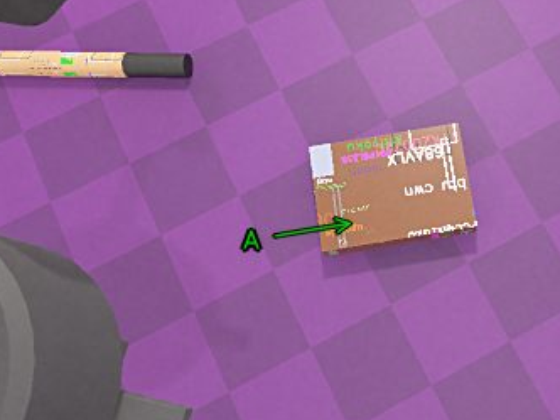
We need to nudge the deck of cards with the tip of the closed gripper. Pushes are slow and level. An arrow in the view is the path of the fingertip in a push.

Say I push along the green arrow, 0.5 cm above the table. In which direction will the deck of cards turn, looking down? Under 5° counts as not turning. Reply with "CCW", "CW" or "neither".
CCW
